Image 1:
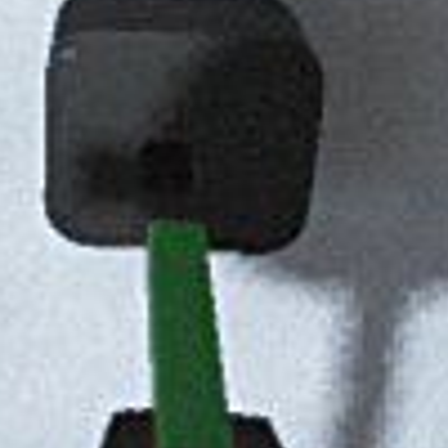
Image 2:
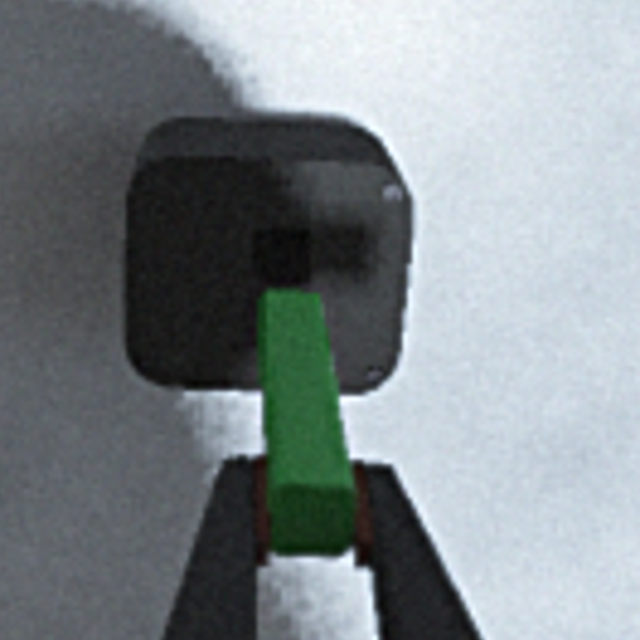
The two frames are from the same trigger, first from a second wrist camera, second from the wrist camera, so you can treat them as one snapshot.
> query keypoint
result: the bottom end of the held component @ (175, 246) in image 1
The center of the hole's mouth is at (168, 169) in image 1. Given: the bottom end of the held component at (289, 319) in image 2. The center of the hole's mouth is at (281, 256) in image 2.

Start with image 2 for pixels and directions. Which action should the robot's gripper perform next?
It's lined up and straight, so guide it straight in.
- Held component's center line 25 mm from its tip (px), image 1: (180, 314)
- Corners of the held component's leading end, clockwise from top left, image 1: (148, 219), (205, 222), (201, 271), (144, 269)
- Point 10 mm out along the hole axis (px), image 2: (283, 272)
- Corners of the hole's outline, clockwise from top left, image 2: (252, 226), (313, 228), (309, 285), (249, 283)
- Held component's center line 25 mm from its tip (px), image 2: (296, 377)
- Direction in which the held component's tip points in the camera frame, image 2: [0.08, -0.43, 0.90]
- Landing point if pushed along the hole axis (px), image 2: (281, 256)
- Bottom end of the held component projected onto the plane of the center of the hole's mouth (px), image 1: (168, 169)
